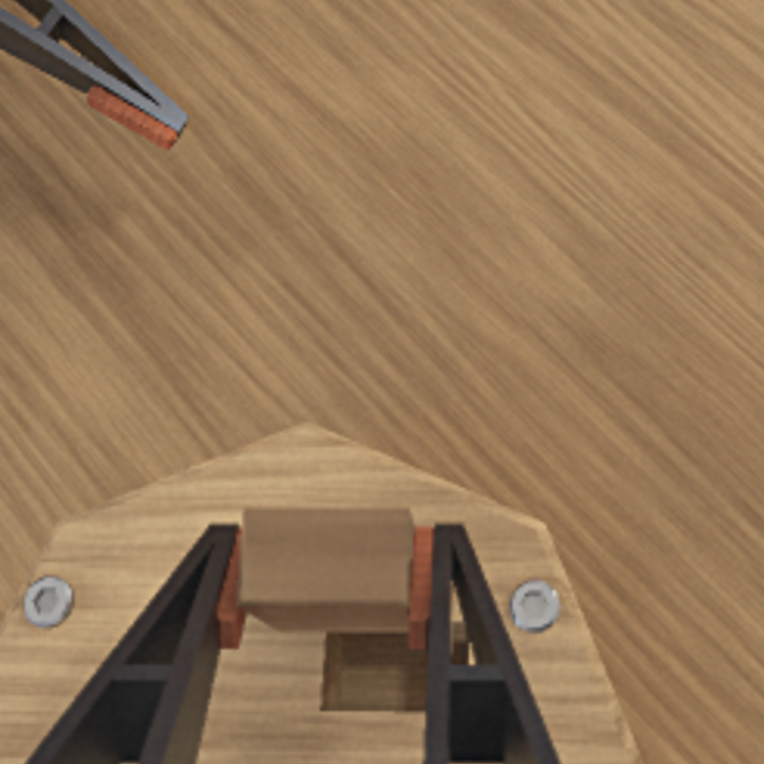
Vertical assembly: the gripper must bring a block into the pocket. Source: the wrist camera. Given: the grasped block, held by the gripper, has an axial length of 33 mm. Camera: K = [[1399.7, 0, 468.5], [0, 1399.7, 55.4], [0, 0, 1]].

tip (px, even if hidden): (350, 590)
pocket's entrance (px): (395, 665)
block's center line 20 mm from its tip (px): (335, 571)
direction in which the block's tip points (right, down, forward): [0.00, 0.44, 0.90]
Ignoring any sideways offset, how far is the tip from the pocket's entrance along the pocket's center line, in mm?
Unclear when looking along the axis: about 0 to 16 mm. A look from the side would help.
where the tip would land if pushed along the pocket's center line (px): (357, 601)
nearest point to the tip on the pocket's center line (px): (389, 657)
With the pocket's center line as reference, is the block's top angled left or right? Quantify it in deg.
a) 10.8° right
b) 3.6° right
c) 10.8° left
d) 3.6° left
b
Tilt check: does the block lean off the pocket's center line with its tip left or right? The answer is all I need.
left
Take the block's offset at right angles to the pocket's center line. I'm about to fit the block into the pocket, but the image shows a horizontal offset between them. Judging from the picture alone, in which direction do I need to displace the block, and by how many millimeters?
Right, 5 mm.
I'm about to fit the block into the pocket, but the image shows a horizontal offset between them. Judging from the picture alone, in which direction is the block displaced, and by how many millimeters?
Left, 5 mm.
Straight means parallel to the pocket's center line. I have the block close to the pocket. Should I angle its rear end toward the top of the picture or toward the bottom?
Top
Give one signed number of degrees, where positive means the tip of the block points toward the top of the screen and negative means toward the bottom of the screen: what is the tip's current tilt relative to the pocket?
5.0
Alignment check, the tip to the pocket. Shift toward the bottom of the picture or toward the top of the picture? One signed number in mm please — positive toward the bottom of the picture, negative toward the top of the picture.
7
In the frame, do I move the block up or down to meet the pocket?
down
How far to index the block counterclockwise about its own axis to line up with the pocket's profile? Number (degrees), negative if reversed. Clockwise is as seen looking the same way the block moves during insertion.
-1.0
